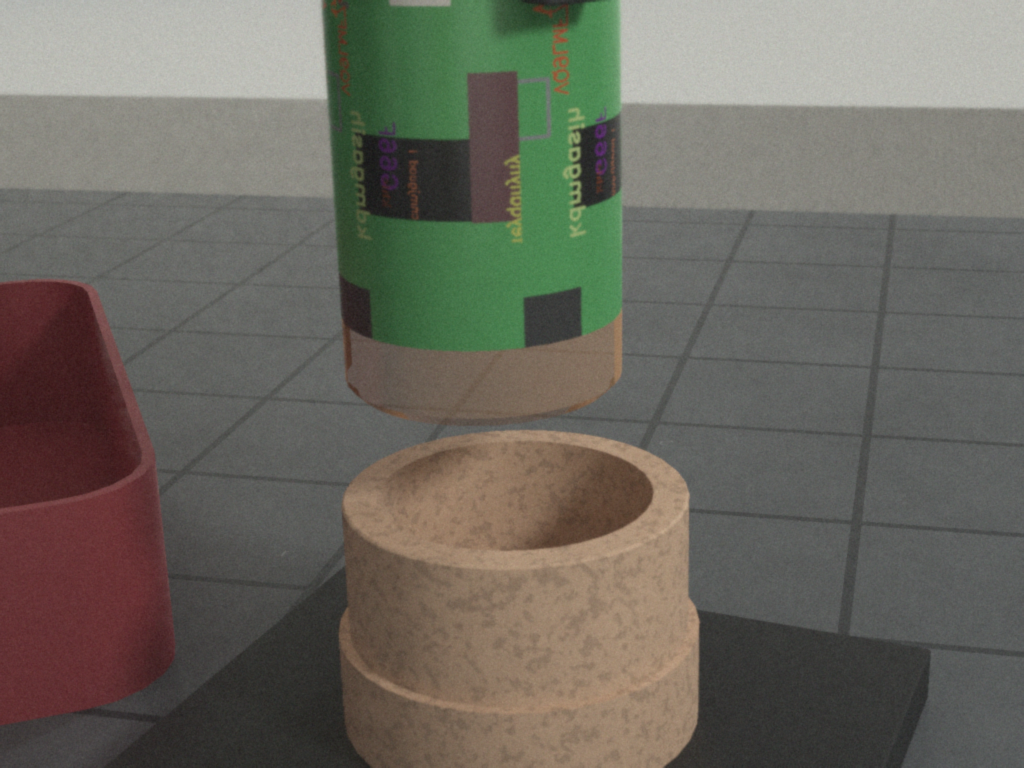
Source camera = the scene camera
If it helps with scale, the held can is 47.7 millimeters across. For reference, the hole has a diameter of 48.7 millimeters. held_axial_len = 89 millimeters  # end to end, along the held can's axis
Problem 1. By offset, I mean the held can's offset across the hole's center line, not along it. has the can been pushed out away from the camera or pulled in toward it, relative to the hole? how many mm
pushed out away from the camera, 2.1 mm
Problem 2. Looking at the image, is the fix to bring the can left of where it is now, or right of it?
The fix is to bring it right.
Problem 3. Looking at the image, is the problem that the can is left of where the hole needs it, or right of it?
It's left of it.
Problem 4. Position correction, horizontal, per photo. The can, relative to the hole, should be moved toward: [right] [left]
Right
